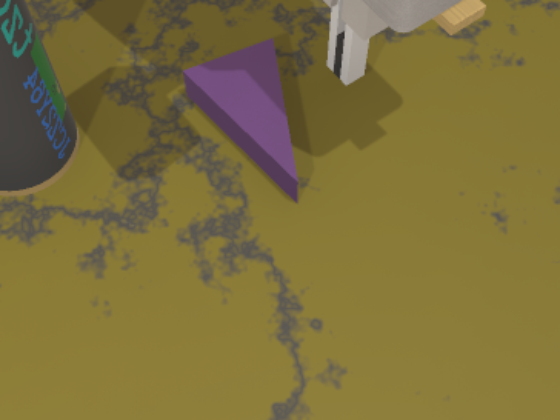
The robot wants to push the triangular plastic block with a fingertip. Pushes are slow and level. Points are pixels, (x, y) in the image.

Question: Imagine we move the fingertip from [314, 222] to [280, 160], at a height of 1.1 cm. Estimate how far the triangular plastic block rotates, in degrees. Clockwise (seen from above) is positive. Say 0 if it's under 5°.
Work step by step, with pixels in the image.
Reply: In the image, it goes mostly up.
The center of mass is at [250, 106].
The push's line passes through the center of mass.
Pushing up, through the center of mass, slides it with almost no turn.
Answer: 0
